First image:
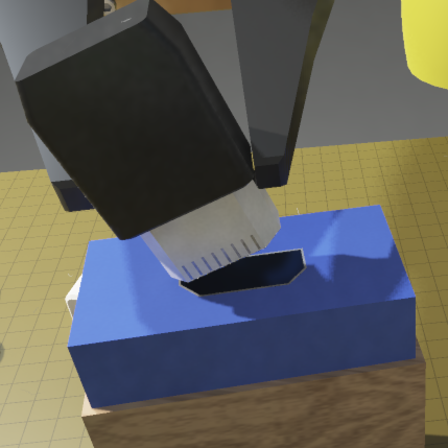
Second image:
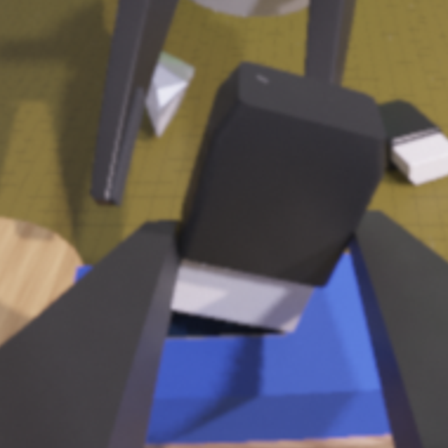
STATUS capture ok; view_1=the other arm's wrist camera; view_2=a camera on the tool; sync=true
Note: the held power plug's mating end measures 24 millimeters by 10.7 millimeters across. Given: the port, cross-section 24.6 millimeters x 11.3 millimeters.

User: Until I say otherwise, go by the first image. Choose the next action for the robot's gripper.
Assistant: Tilt the held power plug's top 20° right, pivoting on its lower end. Shift the held power plug 2.4 mm right and 1.1 mm to the near side. Then slide it straight in.
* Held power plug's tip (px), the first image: (226, 250)
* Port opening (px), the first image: (243, 273)
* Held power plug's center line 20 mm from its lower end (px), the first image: (171, 168)
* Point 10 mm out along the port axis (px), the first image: (235, 230)
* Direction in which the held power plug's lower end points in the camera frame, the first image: [0.36, 0.68, 0.64]
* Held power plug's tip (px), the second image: (231, 299)
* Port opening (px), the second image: (220, 314)
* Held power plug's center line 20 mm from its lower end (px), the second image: (262, 222)
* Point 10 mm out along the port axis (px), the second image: (216, 279)
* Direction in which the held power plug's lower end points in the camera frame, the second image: [-0.29, 0.72, 0.63]
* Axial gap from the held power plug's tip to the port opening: 5.2 mm
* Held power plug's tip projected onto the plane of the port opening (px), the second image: (233, 318)
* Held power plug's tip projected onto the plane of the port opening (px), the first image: (230, 271)
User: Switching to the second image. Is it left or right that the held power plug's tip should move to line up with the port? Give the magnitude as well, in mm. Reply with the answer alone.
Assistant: 2.4 mm left
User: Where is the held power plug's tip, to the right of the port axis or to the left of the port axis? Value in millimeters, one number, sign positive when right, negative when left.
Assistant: 2.4
